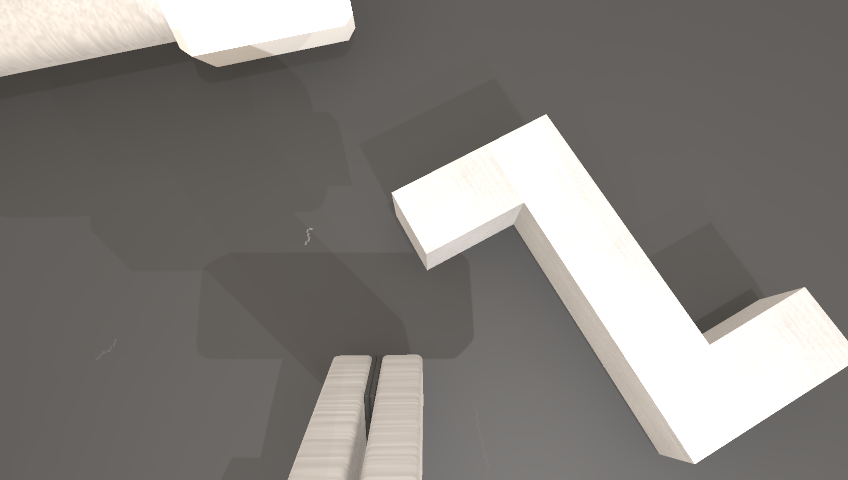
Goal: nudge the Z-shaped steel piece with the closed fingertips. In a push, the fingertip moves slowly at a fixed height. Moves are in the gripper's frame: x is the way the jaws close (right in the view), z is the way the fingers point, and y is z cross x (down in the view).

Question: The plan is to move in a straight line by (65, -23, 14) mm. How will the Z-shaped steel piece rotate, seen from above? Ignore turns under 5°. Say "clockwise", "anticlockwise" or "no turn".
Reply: no turn
